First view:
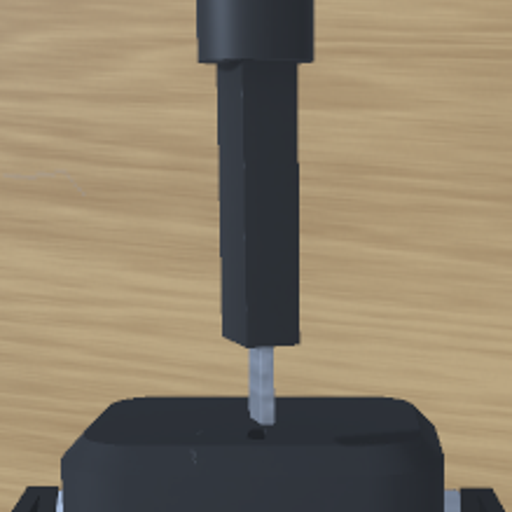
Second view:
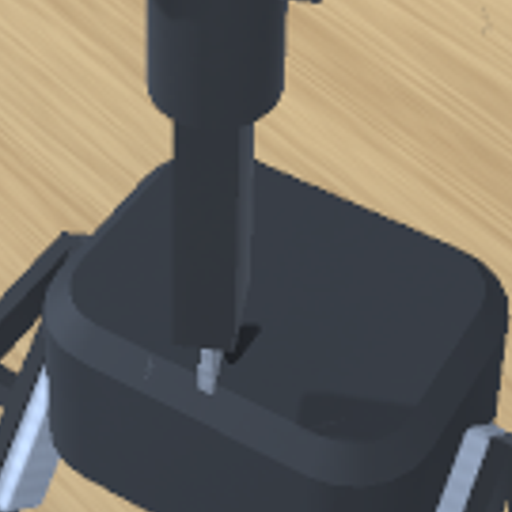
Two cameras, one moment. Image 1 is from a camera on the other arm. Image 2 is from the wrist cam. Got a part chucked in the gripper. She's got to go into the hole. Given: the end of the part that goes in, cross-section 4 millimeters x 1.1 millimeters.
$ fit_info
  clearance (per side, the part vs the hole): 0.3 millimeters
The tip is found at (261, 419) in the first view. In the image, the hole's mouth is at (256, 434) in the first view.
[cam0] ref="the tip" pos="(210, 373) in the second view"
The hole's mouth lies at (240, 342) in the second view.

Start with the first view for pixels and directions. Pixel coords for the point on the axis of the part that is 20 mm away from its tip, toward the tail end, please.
(257, 173)

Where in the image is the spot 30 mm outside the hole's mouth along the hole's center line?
(251, 77)

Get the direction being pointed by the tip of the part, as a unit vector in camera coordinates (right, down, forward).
[0.01, 0.97, 0.23]

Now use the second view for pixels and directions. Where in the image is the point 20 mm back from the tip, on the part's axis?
(213, 175)

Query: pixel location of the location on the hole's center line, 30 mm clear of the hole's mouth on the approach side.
(248, 42)

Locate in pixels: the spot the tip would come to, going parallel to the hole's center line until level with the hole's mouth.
(210, 396)

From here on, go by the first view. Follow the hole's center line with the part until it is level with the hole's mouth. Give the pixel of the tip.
(261, 448)

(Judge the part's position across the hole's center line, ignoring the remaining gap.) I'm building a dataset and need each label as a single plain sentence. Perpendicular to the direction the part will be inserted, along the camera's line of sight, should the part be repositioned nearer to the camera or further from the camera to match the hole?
It should be repositioned further from the camera.

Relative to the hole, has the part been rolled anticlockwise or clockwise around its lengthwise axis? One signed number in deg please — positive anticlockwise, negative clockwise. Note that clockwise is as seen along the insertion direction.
+22

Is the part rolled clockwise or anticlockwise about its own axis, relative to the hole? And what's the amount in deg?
22° anticlockwise

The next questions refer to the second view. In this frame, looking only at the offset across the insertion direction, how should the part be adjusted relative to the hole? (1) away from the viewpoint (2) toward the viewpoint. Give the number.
1

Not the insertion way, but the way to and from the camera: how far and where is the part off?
5 mm too close to the camera

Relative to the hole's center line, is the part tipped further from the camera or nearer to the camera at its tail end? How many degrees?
0°

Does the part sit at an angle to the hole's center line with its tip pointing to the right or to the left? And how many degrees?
0°
